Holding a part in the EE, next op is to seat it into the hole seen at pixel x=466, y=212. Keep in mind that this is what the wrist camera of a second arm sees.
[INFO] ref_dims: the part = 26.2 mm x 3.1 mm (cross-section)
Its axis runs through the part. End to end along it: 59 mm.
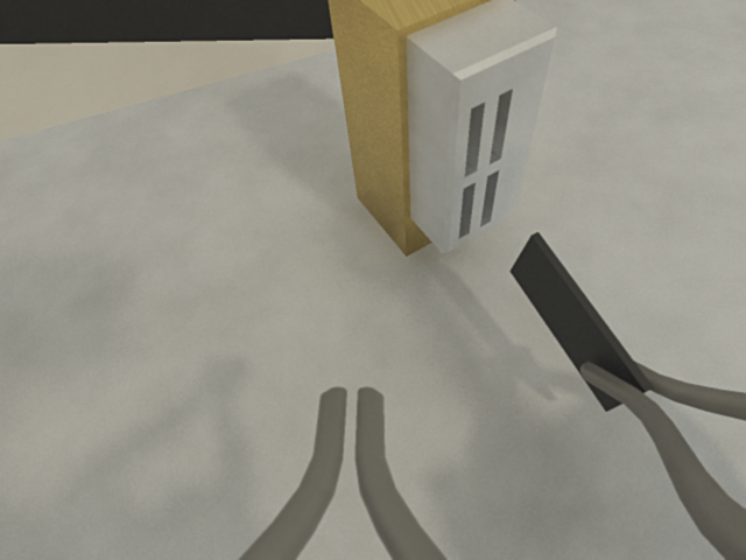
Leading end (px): (522, 252)
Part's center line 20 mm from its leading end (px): (555, 298)
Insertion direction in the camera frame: [-0.52, -0.68, 0.52]
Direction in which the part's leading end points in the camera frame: [-0.45, -0.80, 0.39]
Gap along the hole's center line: 24.4 mm
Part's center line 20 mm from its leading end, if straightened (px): (562, 291)
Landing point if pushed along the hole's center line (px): (480, 210)
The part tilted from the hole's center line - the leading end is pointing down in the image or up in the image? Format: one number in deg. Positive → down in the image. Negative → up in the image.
-9
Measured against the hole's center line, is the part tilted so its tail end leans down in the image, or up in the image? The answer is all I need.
Down
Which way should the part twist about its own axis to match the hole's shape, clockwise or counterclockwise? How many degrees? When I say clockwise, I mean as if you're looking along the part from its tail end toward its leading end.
2 deg counterclockwise
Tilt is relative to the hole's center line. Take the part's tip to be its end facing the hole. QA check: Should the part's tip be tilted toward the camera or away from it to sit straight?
The tip should be tilted 6° away from the camera.
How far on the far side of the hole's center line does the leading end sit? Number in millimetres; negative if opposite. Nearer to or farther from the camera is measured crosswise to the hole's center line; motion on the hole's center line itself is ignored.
6.5
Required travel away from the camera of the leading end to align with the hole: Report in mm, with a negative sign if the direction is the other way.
-6.5
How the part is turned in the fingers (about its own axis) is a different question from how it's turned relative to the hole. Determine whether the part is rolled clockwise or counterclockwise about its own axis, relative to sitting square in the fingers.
Counterclockwise
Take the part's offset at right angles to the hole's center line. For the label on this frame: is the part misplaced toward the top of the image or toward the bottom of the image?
Top
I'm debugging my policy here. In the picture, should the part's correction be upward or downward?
Downward
